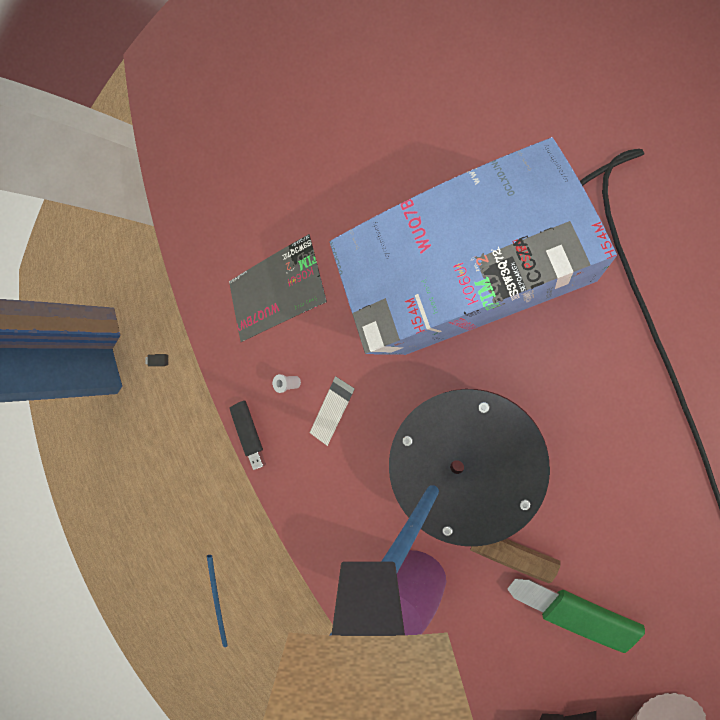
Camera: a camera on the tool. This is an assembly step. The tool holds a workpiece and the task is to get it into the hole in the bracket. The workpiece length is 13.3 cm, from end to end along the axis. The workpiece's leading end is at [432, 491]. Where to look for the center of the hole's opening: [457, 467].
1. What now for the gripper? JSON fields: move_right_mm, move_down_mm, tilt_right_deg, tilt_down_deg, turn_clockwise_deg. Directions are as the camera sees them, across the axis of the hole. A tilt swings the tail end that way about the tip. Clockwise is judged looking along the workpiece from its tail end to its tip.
{"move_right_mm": 8.1, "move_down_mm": -8.3, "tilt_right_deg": -6, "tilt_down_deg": 1, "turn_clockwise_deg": 0}

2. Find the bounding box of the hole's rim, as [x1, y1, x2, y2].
[450, 460, 464, 473]

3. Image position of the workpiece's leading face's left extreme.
[426, 490]

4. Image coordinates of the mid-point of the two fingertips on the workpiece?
[368, 595]

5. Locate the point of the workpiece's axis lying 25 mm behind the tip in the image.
[422, 510]

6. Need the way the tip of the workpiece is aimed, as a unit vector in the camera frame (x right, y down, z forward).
[0.34, 0.00, 0.94]

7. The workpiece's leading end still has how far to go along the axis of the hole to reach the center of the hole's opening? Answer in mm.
16 mm

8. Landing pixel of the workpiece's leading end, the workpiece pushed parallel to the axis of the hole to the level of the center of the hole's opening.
[441, 480]
